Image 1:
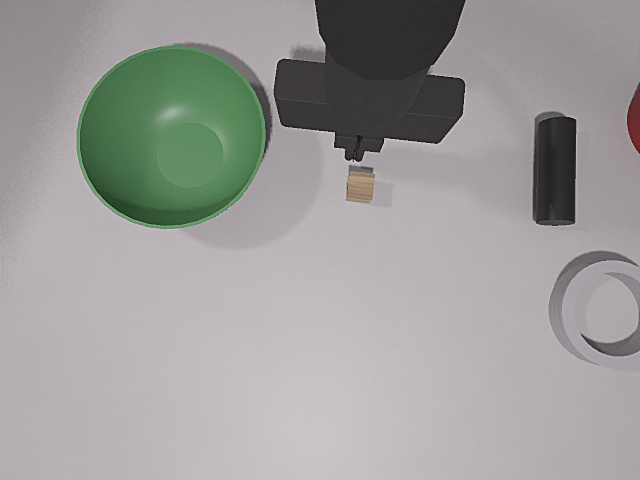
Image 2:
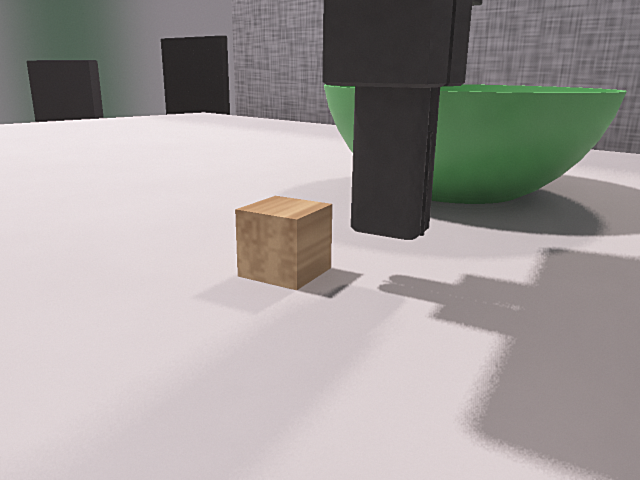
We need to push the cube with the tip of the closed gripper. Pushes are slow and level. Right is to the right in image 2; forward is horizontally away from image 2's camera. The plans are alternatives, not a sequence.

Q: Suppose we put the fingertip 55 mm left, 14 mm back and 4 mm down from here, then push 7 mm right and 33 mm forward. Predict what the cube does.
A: It slides, and turns clockwise by about 50° (seen from above).

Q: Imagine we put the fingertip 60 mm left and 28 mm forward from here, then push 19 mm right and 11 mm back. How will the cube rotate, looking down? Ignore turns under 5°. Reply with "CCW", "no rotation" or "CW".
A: CW

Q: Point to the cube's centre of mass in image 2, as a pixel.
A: [285, 240]

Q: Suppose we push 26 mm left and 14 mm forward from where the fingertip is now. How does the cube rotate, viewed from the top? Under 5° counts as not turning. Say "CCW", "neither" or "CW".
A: CCW

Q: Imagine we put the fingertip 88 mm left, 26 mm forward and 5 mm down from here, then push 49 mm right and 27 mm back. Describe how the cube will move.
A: It slides, and turns counterclockwise by about 50° (seen from above).

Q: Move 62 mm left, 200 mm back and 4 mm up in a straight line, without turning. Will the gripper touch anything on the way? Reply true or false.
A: true

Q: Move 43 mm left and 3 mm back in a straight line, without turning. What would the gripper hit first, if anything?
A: The cube

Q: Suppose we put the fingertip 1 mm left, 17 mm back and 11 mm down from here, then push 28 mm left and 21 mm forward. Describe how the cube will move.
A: It slides along with almost no turn.

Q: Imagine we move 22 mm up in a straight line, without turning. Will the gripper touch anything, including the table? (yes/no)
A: no

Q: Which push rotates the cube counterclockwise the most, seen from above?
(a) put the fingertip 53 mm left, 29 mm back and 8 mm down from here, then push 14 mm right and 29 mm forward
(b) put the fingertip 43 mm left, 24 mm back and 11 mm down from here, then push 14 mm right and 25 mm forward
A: (b)

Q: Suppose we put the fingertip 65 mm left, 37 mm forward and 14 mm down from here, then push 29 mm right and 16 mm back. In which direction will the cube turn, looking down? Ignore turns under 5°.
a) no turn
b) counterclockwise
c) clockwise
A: c

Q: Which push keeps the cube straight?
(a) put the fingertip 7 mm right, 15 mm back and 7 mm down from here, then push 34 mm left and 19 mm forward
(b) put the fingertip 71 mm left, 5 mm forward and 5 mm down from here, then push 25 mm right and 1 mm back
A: (a)
